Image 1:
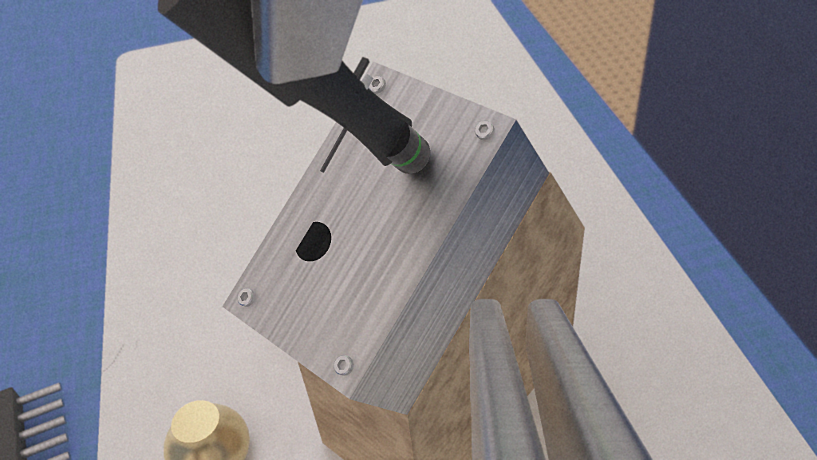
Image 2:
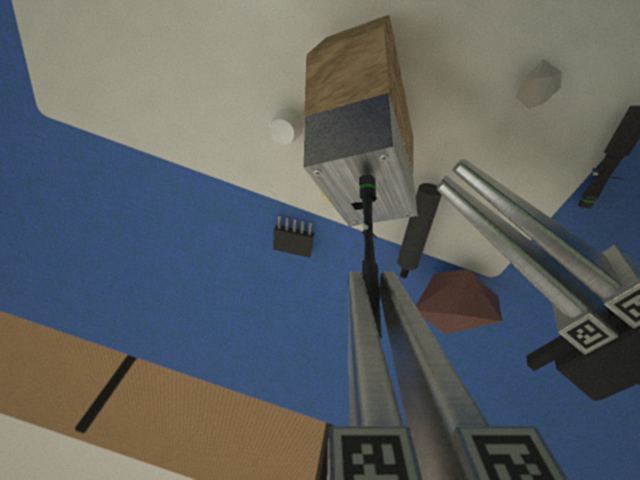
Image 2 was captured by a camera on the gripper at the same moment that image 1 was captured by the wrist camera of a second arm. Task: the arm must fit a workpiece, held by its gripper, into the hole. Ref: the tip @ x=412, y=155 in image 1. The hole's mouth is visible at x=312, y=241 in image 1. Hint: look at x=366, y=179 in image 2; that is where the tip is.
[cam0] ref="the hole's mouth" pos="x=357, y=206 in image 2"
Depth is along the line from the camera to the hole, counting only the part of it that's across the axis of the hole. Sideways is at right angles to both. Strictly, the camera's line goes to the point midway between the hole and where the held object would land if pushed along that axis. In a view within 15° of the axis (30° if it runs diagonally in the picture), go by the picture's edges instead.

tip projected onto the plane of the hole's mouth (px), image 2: x=366, y=175
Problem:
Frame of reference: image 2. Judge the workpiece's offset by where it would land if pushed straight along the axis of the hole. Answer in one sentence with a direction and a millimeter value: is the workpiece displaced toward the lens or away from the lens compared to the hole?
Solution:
It is displaced 32.4 mm toward the lens.
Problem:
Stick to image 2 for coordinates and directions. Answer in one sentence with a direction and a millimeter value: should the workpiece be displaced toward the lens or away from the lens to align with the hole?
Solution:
It should be displaced 32.4 mm away from the lens.
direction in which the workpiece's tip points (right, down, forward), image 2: [0.00, -0.94, 0.34]
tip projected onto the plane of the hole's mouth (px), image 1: x=416, y=159
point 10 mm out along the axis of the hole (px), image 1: x=291, y=228
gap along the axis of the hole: 2.1 mm
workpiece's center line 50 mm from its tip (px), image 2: x=370, y=273
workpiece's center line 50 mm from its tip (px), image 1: x=295, y=56
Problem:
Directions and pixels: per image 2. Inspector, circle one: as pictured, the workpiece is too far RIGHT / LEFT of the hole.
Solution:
Right
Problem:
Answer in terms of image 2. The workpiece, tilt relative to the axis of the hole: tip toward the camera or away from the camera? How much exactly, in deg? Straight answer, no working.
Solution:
toward, 3°
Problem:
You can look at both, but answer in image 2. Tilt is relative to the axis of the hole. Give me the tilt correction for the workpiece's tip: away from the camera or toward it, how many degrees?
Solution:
Away from the camera, 3°
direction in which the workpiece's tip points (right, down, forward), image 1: [0.44, 0.28, 0.85]
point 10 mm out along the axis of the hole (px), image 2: x=358, y=220
